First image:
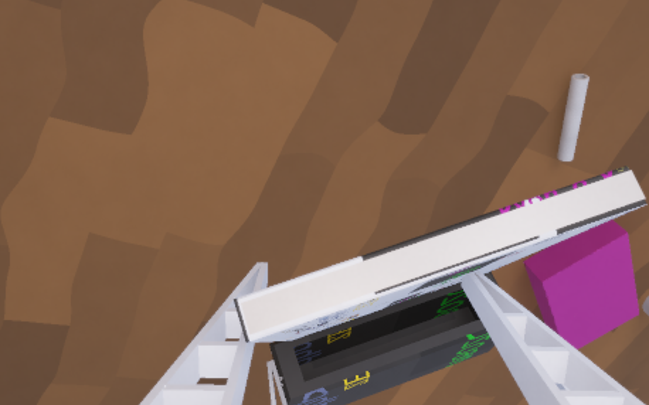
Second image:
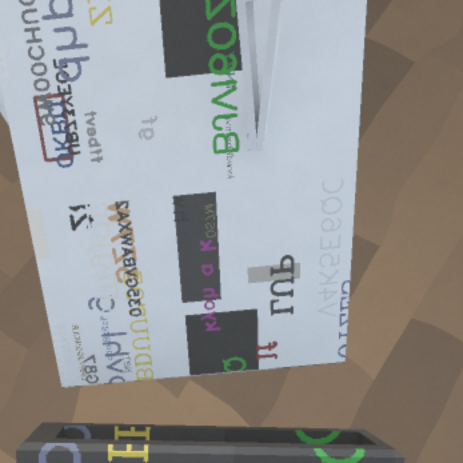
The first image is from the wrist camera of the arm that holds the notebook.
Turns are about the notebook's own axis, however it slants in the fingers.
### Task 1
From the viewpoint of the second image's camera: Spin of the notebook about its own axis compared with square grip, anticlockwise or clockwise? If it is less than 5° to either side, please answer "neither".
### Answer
anticlockwise
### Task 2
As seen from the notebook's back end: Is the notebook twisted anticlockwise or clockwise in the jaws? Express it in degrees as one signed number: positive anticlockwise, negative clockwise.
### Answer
19.6
